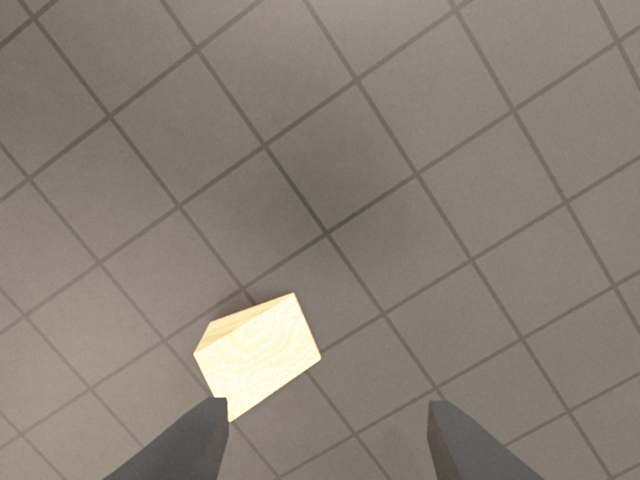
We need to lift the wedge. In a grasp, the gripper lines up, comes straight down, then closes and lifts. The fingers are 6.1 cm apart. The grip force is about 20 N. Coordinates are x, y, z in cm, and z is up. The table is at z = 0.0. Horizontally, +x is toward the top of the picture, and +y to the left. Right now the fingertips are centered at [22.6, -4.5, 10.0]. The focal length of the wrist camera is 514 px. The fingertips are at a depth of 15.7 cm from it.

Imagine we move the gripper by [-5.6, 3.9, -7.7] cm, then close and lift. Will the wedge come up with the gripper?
No

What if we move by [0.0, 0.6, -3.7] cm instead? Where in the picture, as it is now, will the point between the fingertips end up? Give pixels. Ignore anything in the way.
[313, 357]

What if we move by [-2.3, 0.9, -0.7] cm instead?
[299, 463]

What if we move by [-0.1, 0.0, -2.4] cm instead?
[328, 376]

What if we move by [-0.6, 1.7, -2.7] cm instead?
[280, 385]

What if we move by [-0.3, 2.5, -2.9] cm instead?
[258, 374]

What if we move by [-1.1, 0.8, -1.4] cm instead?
[303, 419]
